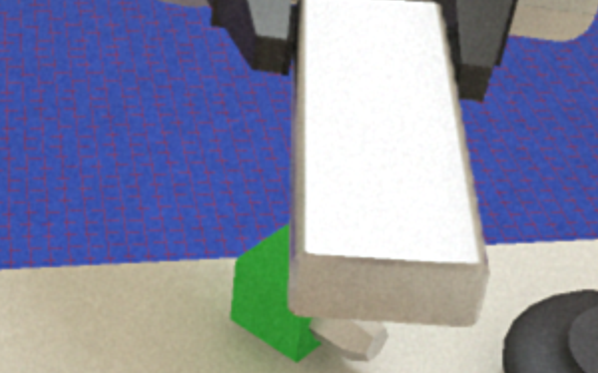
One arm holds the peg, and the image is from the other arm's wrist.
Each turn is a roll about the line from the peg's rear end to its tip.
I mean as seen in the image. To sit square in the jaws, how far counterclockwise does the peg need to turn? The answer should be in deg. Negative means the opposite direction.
-4.1
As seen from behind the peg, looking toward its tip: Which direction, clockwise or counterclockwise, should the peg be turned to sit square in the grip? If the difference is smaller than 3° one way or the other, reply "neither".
counterclockwise
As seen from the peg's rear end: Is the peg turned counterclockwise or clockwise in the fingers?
clockwise
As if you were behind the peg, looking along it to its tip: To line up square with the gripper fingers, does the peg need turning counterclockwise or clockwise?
counterclockwise
